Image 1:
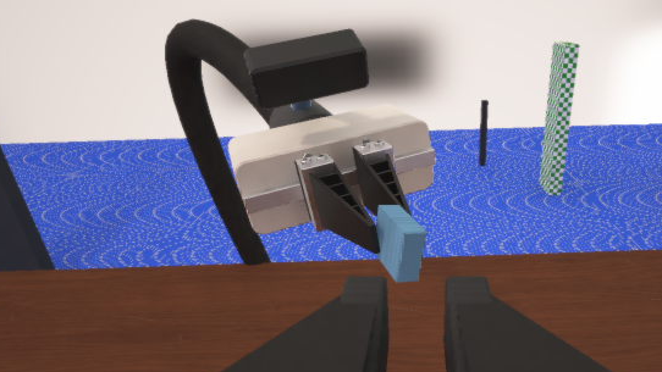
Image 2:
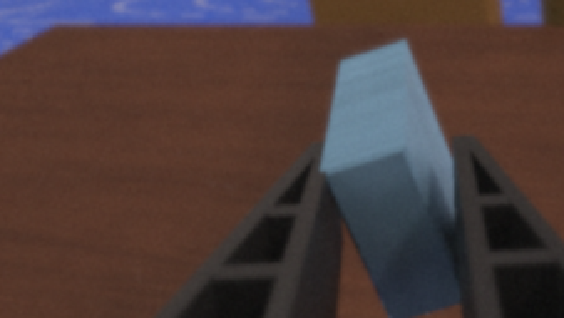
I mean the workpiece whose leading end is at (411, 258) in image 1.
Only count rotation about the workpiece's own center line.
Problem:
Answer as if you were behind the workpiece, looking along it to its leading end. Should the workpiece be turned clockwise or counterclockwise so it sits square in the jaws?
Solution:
Clockwise
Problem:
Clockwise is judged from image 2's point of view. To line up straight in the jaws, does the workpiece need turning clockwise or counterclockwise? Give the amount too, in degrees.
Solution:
Clockwise, 17.2°
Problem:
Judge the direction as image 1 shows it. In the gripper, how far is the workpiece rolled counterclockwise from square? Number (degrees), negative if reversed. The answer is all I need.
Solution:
-17.2
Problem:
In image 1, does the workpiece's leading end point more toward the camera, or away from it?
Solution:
Toward
